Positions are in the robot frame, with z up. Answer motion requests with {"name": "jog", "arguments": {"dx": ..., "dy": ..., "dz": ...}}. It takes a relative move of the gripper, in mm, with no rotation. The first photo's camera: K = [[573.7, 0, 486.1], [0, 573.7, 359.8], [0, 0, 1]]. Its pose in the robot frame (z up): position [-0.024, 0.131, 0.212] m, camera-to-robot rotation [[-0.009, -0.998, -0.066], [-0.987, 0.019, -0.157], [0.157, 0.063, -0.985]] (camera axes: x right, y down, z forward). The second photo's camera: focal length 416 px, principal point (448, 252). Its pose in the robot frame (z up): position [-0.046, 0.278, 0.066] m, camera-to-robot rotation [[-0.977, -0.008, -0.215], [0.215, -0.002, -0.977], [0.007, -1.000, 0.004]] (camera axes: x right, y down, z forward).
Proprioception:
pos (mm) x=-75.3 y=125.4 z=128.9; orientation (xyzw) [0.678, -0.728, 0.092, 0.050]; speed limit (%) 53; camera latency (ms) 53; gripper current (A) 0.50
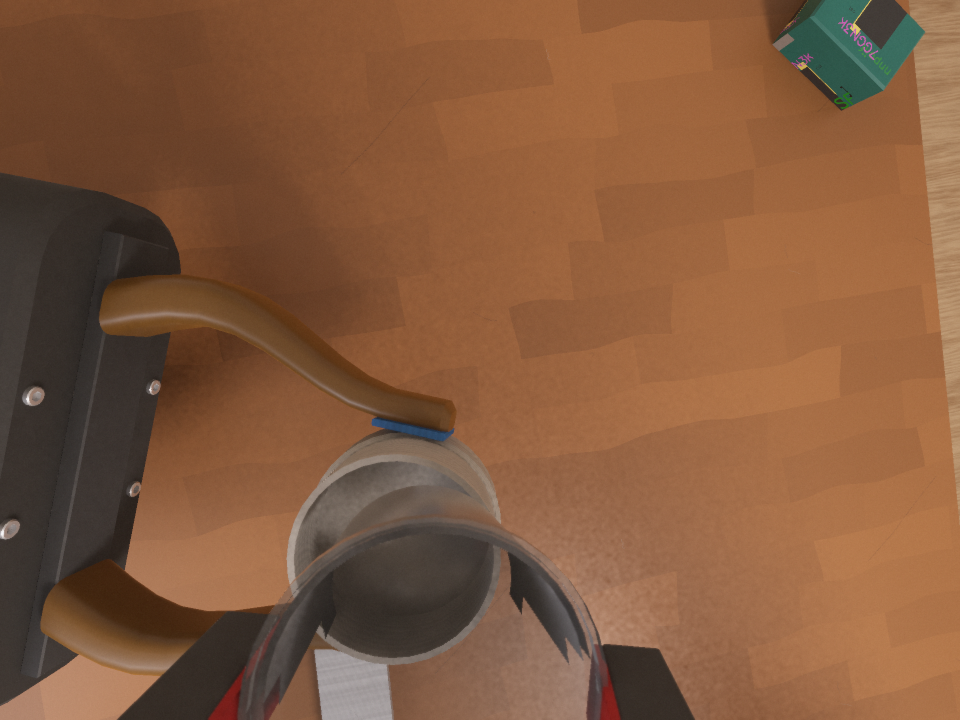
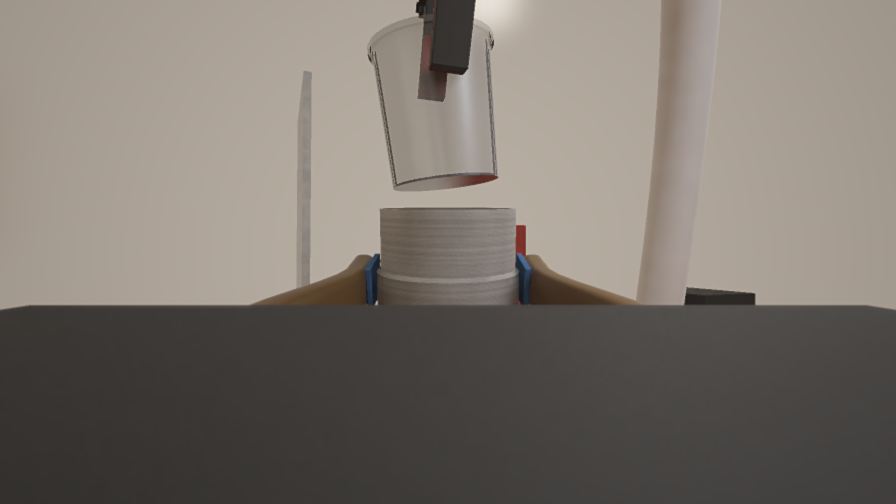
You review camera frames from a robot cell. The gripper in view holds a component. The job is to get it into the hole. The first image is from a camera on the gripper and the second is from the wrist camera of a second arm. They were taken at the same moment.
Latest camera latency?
53 ms
